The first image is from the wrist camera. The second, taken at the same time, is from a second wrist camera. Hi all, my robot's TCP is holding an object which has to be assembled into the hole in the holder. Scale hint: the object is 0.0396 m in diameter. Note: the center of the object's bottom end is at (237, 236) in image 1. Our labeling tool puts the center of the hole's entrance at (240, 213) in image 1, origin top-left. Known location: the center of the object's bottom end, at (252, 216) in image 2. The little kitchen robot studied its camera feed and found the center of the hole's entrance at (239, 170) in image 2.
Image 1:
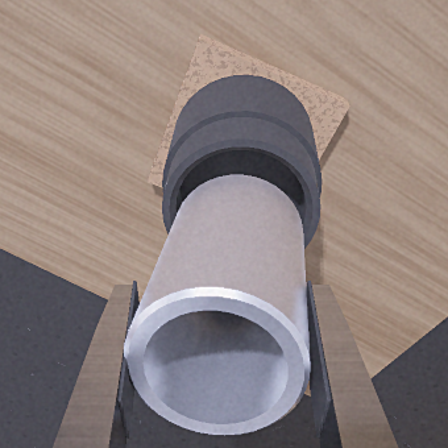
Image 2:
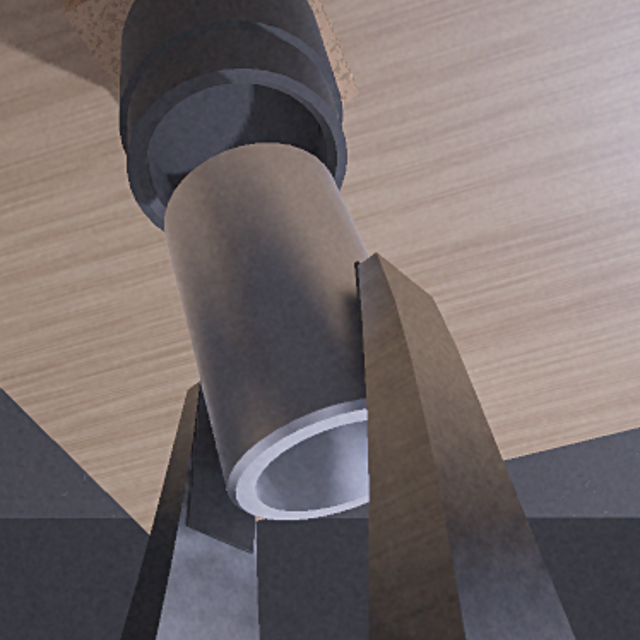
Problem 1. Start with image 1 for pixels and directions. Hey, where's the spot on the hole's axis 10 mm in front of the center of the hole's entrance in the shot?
(239, 230)
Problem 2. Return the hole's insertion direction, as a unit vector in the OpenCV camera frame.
[0.06, -0.64, 0.77]
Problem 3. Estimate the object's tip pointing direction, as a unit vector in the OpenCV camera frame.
[0.12, -0.53, 0.84]
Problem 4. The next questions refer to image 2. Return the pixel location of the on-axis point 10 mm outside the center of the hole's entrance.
(243, 197)
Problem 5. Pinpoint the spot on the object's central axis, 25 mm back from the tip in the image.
(281, 299)
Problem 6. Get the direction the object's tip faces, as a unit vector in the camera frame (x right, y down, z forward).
[-0.27, -0.77, 0.58]
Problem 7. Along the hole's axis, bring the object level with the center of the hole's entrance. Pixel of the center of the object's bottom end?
(245, 172)
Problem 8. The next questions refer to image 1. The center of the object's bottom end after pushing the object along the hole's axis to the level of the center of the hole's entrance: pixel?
(238, 209)
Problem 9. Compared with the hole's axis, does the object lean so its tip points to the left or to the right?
right
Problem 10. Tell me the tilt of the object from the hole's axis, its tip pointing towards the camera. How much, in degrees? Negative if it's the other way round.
-8
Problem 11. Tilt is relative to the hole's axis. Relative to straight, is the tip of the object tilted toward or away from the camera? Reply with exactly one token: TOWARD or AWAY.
AWAY
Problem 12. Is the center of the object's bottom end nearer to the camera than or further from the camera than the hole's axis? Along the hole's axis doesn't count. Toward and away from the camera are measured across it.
nearer
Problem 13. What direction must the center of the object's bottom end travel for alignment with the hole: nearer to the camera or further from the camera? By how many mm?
2 mm further
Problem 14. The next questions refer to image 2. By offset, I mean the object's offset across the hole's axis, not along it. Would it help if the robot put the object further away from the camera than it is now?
No
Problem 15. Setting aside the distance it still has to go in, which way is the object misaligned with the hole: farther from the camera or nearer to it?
Farther
